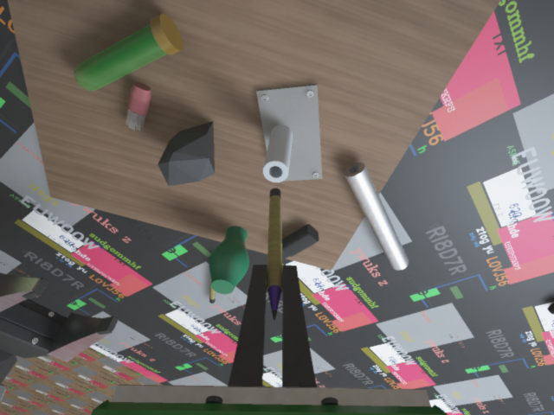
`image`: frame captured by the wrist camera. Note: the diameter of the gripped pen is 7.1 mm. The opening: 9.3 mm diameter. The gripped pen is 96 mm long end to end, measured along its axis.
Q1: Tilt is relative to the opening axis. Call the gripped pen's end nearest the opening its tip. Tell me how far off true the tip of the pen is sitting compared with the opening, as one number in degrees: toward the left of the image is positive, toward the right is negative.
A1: 4°

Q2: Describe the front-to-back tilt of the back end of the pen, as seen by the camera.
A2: Leaning toward the camera

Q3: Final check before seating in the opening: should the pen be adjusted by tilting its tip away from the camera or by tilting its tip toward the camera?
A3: It should be adjusted by tilting its tip 6° toward the camera.

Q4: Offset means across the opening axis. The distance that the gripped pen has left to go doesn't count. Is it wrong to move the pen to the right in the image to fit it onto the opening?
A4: Yes
